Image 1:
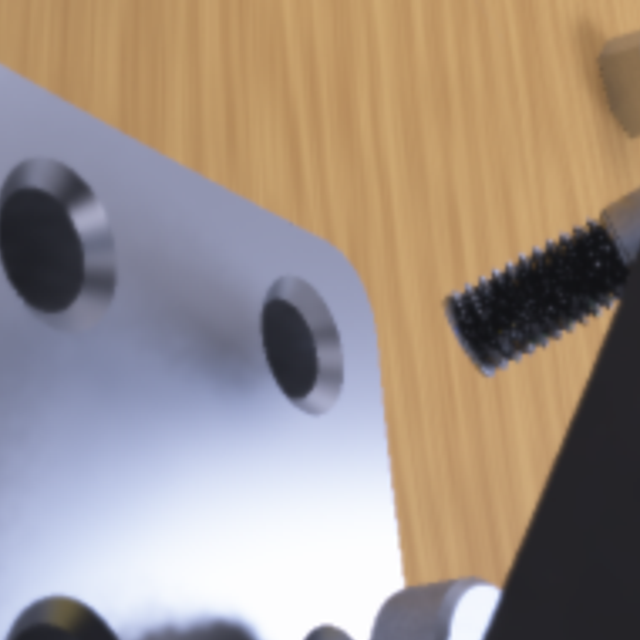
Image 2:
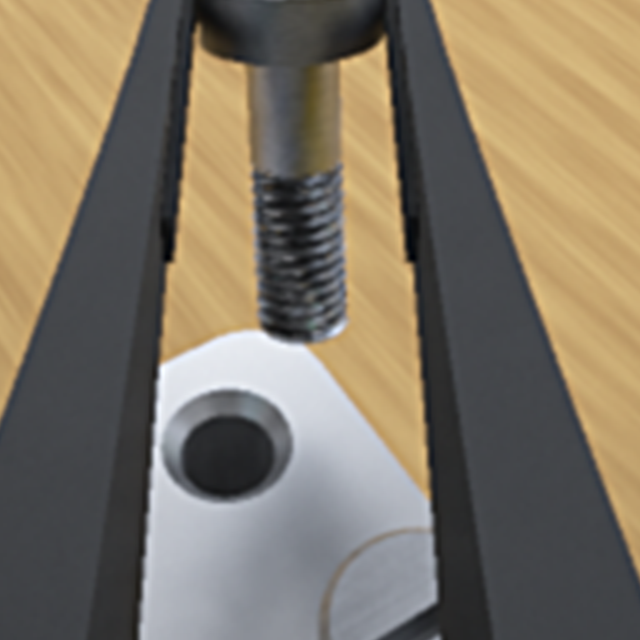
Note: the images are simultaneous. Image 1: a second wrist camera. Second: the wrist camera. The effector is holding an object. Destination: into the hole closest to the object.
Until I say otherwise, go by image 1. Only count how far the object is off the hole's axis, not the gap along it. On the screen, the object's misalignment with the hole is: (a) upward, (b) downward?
(b) downward

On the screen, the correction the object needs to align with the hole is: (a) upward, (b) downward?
(a) upward

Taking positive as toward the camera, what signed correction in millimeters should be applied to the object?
+9.1 mm

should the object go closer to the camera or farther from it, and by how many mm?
closer to the camera, 9.1 mm

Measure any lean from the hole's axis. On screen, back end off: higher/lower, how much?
Higher, 14.0°

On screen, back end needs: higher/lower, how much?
Lower, 14.0°

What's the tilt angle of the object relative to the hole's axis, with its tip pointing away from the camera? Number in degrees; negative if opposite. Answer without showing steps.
-14.8
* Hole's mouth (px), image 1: (304, 345)
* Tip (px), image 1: (465, 338)
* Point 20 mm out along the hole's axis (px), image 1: (472, 300)
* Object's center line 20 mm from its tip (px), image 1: (632, 245)
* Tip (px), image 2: (302, 323)
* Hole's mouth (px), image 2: (227, 443)
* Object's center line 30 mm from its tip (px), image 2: (292, 58)
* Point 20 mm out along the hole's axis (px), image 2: (222, 321)
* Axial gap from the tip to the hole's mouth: 13.8 mm
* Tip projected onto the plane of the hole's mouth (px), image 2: (302, 404)
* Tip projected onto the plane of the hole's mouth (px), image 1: (356, 365)
